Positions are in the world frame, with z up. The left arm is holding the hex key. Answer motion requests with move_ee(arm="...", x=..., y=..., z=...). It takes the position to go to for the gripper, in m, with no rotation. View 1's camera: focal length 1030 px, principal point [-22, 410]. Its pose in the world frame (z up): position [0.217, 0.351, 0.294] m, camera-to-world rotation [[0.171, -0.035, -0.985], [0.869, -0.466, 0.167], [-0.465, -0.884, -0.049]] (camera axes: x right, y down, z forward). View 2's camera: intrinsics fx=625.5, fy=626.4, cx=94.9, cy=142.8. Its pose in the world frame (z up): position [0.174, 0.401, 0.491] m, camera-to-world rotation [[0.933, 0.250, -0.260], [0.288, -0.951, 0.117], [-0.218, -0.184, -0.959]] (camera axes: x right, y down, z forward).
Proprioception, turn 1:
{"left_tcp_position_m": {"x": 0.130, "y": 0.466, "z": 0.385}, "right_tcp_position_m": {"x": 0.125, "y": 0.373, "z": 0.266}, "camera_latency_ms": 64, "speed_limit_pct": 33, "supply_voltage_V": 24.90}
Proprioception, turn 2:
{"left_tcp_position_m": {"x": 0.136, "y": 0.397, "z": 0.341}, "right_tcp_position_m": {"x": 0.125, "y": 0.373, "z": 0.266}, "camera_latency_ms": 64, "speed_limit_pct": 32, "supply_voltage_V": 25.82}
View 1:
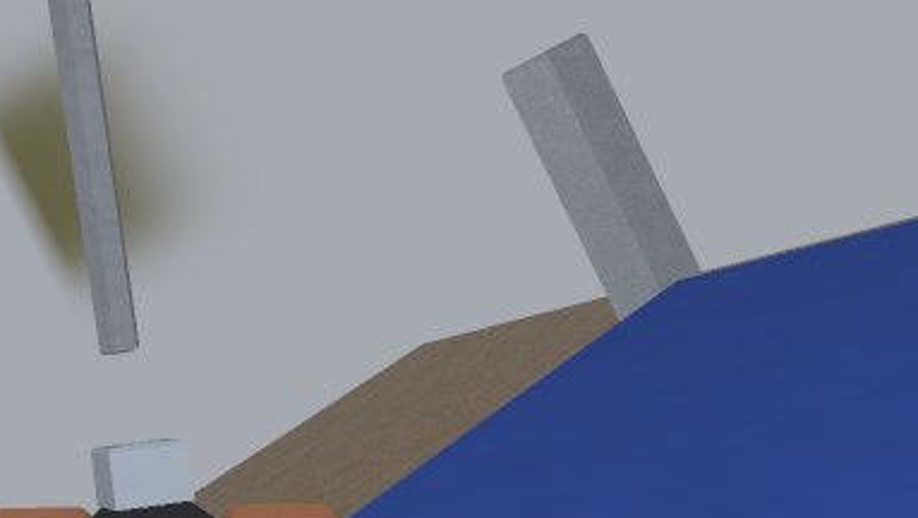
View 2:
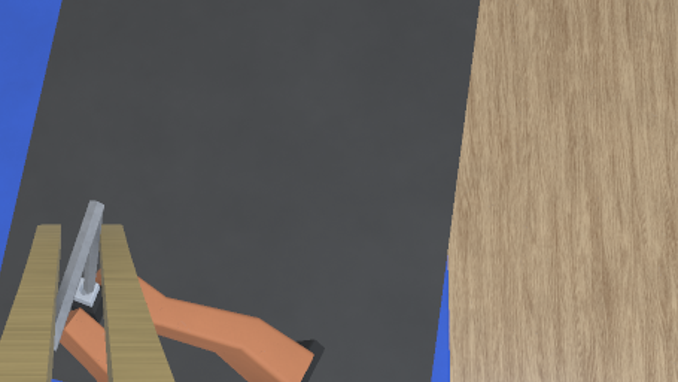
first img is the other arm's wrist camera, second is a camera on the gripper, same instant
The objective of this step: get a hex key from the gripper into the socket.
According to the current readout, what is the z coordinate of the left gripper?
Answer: 0.341 m
